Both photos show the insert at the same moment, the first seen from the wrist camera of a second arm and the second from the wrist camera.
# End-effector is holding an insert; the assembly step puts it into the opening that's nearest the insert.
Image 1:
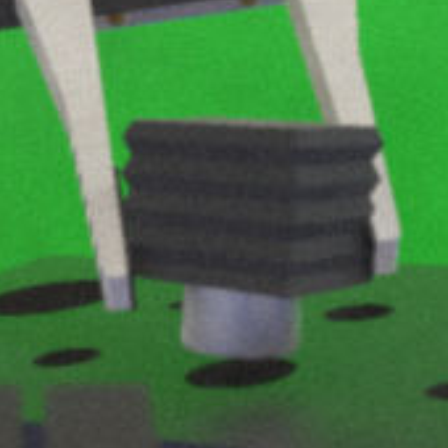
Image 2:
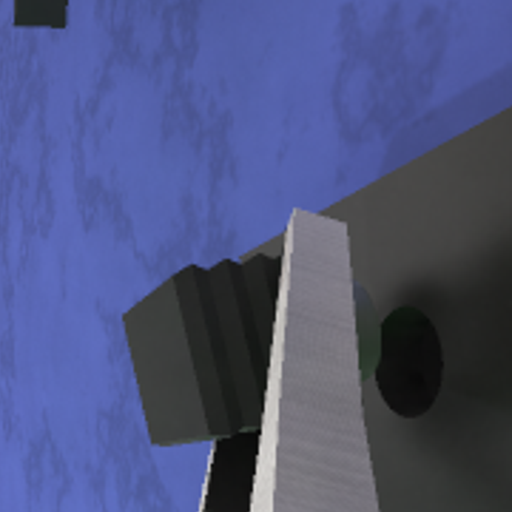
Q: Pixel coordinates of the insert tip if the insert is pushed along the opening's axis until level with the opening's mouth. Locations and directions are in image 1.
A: [243, 386]
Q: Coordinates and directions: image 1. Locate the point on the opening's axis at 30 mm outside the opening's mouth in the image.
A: [226, 225]
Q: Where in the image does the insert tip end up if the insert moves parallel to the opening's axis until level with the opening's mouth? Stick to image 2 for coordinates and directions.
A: [383, 327]
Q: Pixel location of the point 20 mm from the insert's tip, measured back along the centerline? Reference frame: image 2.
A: [266, 346]
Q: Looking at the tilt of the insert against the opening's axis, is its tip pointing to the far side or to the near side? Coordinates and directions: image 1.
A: near side
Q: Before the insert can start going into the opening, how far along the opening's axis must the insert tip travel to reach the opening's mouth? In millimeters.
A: 8.1 mm
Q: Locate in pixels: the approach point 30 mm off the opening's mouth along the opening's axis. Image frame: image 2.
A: [279, 369]
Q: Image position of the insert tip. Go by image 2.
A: [351, 328]
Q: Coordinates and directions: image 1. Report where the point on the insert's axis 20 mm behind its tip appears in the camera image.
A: [246, 243]
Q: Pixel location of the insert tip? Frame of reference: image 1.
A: [239, 346]
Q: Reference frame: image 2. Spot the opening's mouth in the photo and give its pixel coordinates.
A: [406, 362]
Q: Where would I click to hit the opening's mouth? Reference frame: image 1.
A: [240, 372]
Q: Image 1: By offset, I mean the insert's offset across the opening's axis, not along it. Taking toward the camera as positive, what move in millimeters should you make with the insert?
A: -10.6 mm
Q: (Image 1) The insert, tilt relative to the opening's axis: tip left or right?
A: left
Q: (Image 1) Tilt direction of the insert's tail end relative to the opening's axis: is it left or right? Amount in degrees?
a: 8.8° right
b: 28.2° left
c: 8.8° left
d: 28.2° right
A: a
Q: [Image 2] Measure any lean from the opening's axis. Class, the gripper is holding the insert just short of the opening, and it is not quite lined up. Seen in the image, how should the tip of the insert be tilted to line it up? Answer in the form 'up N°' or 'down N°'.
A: down 8.9°
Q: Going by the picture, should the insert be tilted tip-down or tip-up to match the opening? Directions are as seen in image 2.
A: tip-down
